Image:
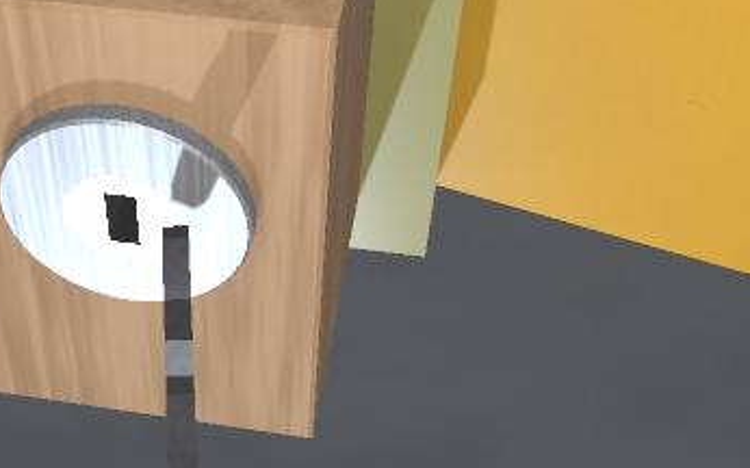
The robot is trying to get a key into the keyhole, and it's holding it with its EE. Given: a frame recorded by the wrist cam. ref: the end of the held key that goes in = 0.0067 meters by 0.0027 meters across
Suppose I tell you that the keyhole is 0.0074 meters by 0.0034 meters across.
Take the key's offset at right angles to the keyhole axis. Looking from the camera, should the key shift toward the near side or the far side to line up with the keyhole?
Far side
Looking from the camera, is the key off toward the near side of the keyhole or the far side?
Near side
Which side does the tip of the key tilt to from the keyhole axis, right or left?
left
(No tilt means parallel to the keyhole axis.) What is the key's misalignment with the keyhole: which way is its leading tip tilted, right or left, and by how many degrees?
Left, 14 degrees
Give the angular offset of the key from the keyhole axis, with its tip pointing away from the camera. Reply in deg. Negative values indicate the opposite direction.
-3
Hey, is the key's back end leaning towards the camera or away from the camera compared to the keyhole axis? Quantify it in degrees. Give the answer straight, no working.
away, 3°
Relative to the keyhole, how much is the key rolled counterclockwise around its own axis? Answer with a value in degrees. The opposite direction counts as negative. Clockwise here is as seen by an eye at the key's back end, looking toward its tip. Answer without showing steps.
-2
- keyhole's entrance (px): (122, 219)
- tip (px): (175, 231)
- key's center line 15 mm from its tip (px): (179, 357)
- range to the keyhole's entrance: 15.0 cm
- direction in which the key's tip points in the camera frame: [-0.01, -0.88, 0.47]
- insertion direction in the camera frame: [0.22, -0.82, 0.53]
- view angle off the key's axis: 54°
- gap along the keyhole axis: 0.20 cm
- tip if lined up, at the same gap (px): (118, 233)
